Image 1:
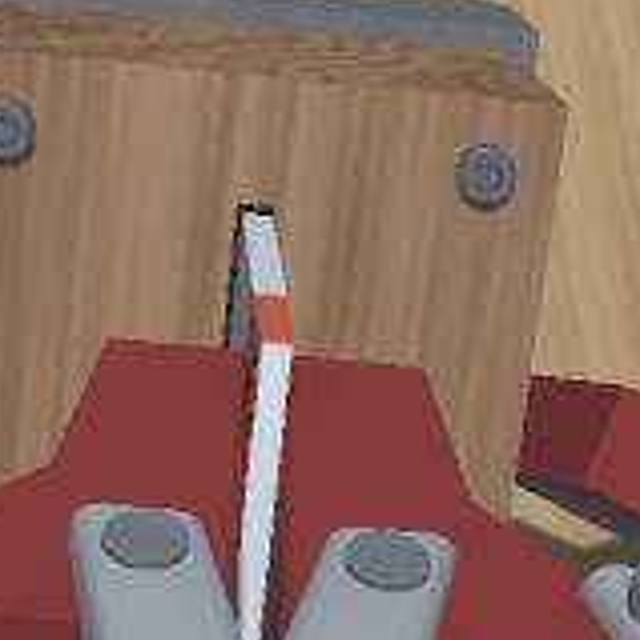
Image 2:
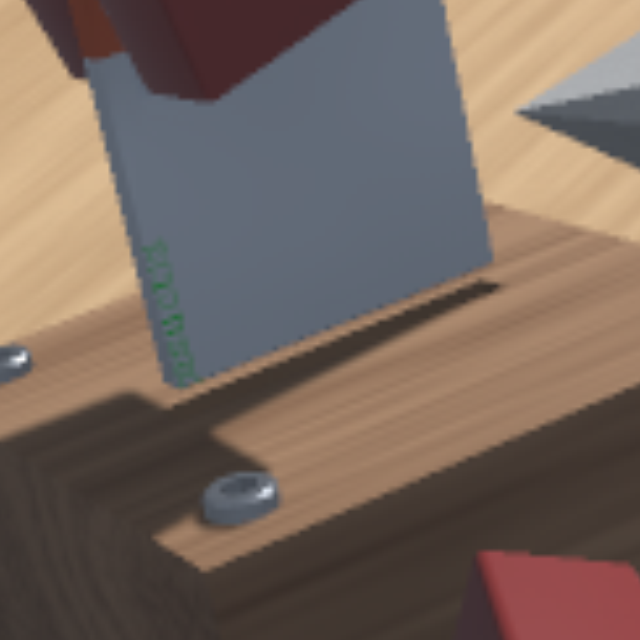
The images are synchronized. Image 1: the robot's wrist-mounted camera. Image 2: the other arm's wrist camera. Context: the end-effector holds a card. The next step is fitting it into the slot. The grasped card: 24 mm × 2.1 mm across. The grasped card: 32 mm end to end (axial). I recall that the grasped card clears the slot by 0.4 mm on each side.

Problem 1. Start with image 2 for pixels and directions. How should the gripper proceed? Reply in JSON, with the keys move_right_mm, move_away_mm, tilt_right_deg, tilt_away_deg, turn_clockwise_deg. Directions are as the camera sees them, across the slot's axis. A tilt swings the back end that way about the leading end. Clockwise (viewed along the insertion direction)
{"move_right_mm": -0.1, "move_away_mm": 0.0, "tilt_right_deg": 0, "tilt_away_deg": 0, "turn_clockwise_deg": 0}
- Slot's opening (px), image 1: (239, 364)
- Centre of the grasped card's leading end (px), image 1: (240, 369)
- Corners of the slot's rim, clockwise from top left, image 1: (236, 203), (275, 207), (241, 518), (204, 515)
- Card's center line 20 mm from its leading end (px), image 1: (249, 463)
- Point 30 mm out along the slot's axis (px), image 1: (255, 512)
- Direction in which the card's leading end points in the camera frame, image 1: [-0.07, -0.26, 0.96]
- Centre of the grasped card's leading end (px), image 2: (332, 323)
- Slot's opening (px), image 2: (335, 347)
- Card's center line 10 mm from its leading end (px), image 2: (300, 177)
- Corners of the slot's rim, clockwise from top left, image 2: (160, 410), (481, 279), (506, 287), (180, 420)
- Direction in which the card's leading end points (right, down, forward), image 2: [0.25, 0.91, 0.34]
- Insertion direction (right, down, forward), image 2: [0.25, 0.91, 0.34]
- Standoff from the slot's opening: 1.7 mm
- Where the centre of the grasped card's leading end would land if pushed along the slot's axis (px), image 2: (337, 347)
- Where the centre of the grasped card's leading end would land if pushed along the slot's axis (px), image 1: (239, 363)
